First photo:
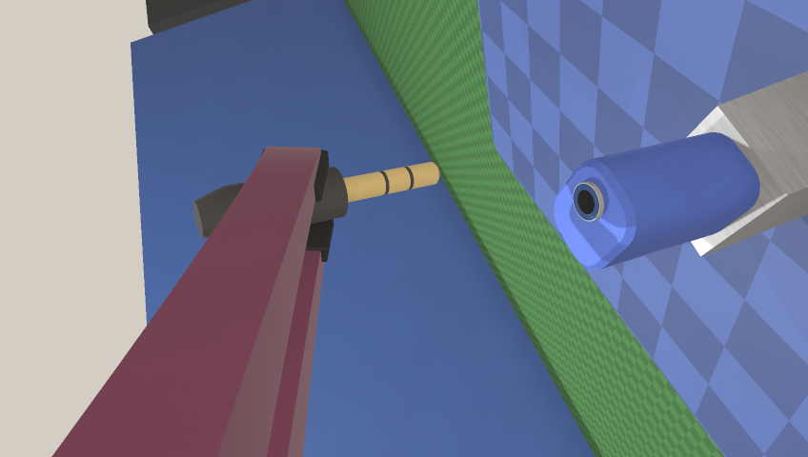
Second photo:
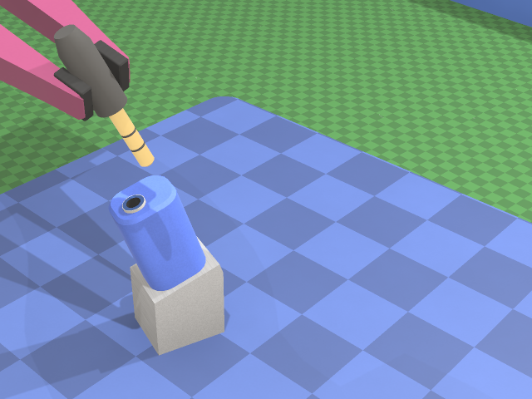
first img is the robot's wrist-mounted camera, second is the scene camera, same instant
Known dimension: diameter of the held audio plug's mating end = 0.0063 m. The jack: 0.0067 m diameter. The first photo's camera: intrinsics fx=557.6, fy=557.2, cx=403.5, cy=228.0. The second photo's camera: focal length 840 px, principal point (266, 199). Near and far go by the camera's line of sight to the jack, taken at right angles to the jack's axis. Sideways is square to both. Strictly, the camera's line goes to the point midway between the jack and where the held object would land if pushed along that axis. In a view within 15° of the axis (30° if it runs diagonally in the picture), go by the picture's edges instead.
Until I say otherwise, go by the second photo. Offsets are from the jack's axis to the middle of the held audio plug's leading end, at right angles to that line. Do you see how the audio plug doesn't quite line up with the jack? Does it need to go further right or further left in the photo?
It needs to go further left.

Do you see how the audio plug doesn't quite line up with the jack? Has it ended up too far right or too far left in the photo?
It's ended up too far right.

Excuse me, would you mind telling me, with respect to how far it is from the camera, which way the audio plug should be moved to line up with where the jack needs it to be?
Farther from the camera

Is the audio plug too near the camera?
Yes

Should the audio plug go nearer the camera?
No

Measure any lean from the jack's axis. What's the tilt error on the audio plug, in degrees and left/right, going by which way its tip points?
6.7° right

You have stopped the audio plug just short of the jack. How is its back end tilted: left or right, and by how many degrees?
Left, 6.7°
